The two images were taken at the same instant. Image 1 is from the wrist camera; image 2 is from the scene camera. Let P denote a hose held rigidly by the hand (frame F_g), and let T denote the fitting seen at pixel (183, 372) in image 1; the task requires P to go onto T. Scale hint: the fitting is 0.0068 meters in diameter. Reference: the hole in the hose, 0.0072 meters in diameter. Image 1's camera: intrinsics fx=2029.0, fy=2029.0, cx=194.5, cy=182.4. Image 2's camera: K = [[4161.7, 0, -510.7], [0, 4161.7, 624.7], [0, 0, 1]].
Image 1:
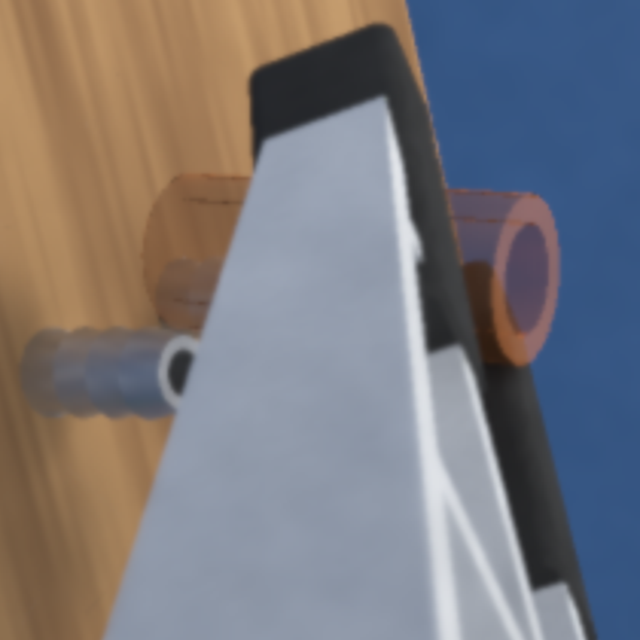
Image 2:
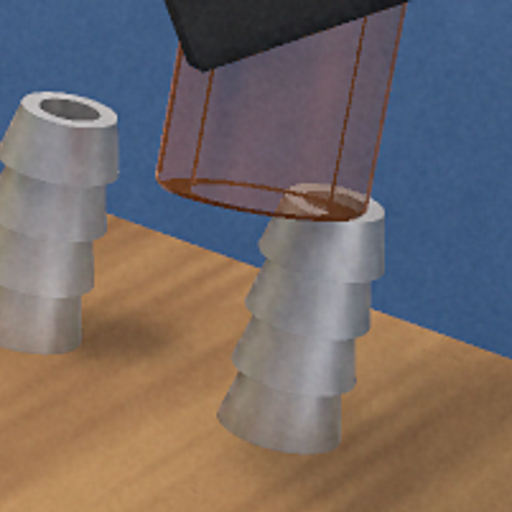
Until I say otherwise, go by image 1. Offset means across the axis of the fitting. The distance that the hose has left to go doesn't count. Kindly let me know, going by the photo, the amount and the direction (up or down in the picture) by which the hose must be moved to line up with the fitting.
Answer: Down, 8.5 mm
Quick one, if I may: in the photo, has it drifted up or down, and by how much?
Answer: Up, 8.5 mm
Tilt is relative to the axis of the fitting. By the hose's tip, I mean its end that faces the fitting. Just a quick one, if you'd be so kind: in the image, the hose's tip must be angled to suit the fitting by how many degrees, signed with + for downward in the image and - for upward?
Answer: +6°
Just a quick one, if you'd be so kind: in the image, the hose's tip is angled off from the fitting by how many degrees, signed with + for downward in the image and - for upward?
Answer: -6°
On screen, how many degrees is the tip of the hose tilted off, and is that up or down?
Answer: 6°, up
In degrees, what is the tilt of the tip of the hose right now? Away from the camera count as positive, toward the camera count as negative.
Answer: -9°
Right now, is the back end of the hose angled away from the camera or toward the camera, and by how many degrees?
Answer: Away from the camera, 9 degrees
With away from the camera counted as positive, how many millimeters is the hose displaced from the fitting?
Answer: -2.2 mm
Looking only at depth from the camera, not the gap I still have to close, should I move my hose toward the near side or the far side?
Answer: Toward the far side.
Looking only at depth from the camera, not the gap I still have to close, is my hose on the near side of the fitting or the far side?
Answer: It's on the near side.
